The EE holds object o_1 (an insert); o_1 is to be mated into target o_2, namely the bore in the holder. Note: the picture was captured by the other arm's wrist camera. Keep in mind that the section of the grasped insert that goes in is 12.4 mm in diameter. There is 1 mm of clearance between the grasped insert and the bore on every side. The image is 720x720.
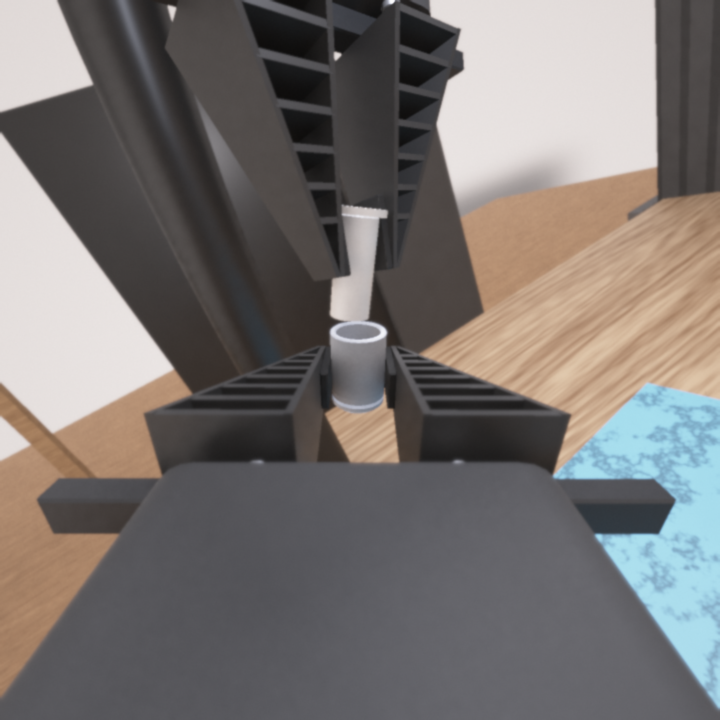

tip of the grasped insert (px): [349, 315]
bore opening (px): [358, 330]
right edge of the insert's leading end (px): [368, 317]
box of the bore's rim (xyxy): [335, 322, 380, 339]
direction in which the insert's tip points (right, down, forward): [-0.10, 0.91, 0.40]
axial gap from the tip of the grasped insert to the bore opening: 3.6 mm
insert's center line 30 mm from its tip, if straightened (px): [348, 216]
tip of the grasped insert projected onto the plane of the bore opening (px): [349, 325]

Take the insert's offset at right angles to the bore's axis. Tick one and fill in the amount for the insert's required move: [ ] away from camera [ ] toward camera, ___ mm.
Toward camera, 4.2 mm

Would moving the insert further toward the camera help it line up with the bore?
Yes

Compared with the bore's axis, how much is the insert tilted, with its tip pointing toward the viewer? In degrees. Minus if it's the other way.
2

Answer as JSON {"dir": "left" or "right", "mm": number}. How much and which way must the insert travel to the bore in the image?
{"dir": "right", "mm": 2.9}
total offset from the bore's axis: 5.1 mm
